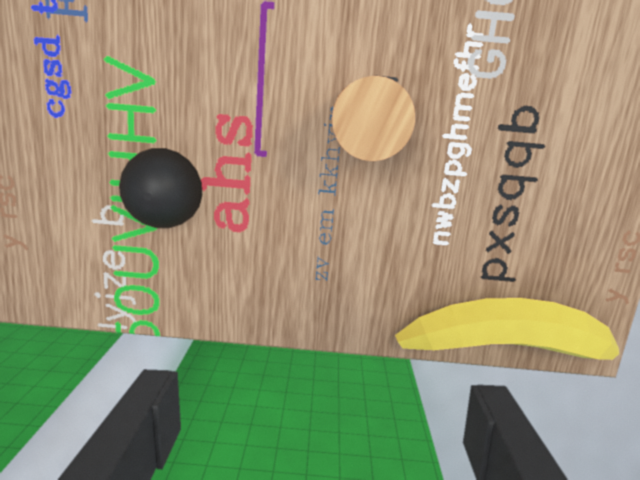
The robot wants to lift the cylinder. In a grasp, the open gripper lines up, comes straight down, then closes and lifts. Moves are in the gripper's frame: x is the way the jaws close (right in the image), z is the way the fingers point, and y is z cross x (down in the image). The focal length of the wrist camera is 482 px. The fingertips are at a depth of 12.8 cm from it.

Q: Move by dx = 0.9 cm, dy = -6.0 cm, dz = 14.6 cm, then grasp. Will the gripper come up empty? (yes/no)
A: no
